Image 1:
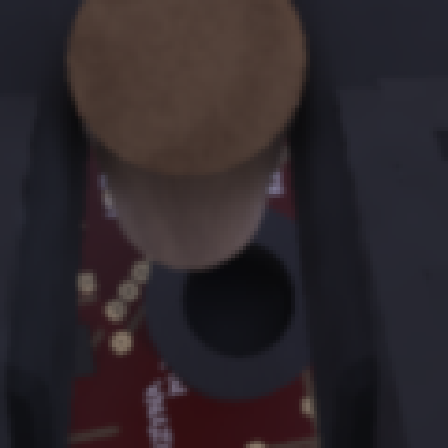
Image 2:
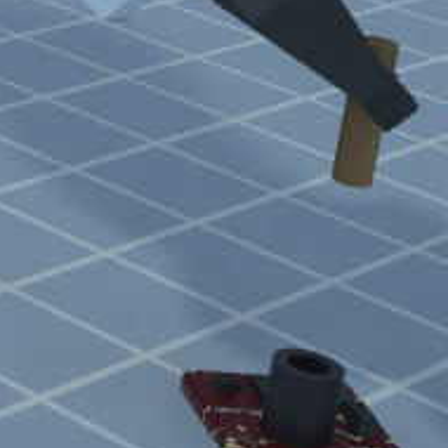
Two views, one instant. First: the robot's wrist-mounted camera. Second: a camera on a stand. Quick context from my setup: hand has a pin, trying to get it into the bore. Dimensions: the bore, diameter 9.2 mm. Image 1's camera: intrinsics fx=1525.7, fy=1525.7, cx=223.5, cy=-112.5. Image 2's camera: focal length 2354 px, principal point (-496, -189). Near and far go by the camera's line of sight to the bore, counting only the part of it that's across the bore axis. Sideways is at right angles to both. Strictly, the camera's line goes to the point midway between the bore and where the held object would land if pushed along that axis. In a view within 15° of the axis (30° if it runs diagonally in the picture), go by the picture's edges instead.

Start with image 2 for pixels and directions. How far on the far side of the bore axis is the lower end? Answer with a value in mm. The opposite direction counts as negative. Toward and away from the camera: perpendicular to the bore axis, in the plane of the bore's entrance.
4.3

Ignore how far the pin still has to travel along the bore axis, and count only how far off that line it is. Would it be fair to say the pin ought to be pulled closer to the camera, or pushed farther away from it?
pulled

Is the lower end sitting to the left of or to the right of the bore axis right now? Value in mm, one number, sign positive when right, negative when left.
1.3

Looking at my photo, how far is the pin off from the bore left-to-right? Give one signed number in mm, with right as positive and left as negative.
+1.3 mm

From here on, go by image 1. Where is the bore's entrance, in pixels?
(238, 298)

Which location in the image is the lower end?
(189, 190)

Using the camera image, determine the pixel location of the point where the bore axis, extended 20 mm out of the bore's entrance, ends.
(246, 274)

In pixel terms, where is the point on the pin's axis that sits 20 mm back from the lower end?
(188, 120)

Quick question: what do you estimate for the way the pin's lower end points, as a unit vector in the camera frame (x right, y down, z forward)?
[-0.02, 0.34, 0.94]

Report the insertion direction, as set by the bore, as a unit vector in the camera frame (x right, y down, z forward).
[-0.02, 0.34, 0.94]

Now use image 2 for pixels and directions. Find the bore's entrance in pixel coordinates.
(308, 364)

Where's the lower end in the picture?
(351, 180)

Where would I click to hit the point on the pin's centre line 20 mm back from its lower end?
(368, 93)

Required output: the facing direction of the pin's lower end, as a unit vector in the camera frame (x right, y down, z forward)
[-0.10, 0.97, 0.24]

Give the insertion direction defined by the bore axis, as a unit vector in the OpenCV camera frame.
[-0.10, 0.97, 0.24]

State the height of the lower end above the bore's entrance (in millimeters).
42.3

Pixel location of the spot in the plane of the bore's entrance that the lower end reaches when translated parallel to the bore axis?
(316, 358)

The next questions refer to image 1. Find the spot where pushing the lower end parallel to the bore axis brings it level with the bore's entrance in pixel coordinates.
(190, 268)
